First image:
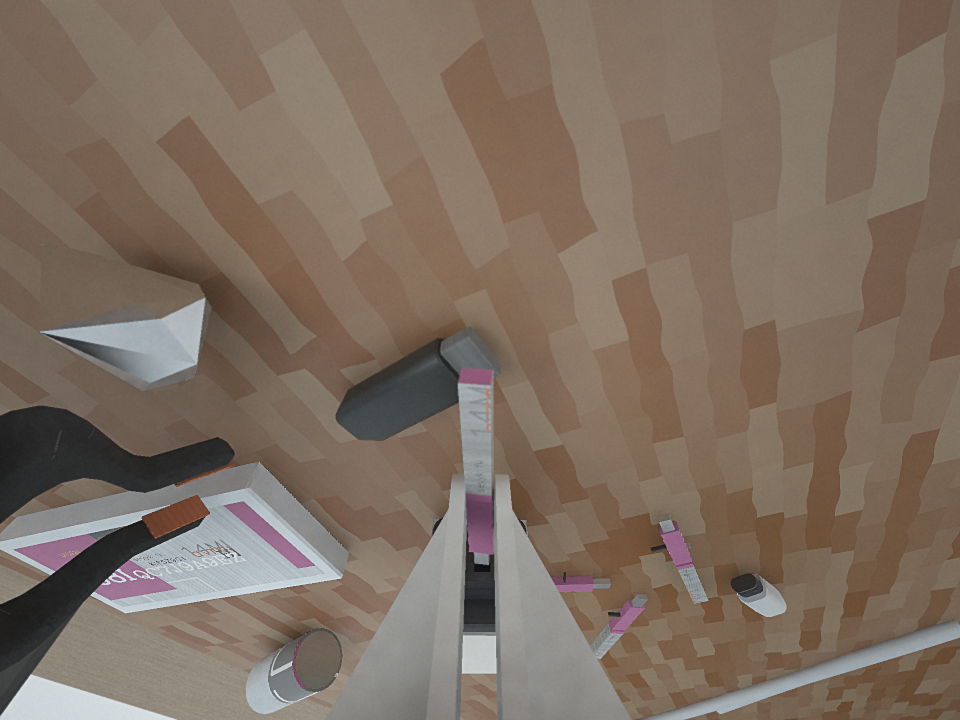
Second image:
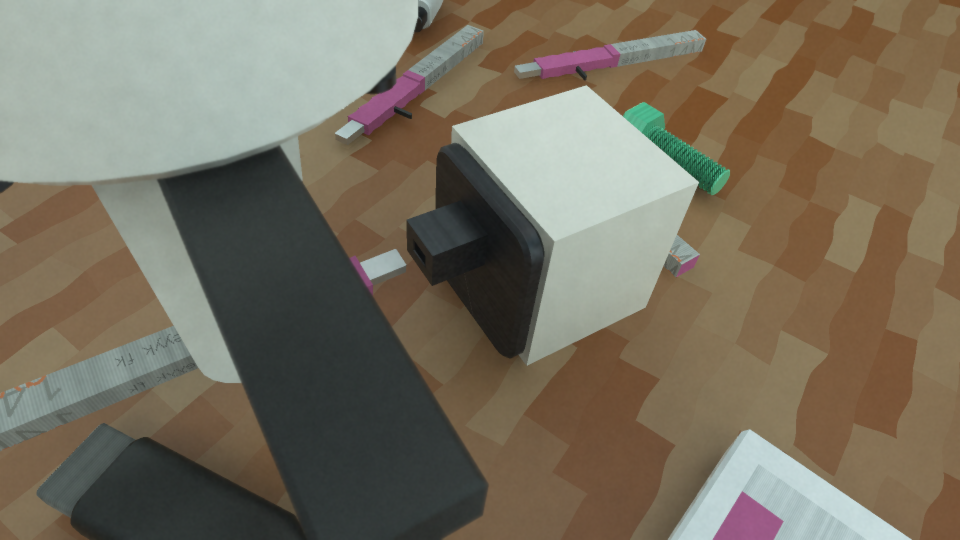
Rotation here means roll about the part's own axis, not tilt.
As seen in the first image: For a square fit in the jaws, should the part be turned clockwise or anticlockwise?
anticlockwise
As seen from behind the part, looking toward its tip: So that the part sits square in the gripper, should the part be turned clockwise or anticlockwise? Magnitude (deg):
anticlockwise, 7°
